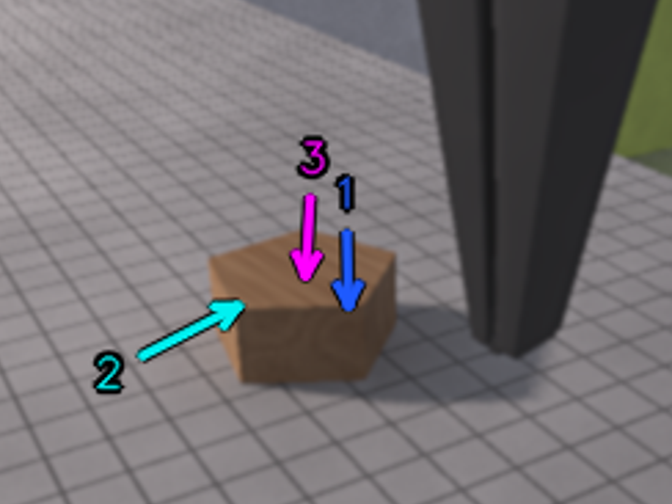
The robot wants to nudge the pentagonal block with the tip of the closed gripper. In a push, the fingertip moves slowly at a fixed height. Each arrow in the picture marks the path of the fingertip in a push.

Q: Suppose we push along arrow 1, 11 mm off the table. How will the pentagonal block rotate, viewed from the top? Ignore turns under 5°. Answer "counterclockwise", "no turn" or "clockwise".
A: clockwise
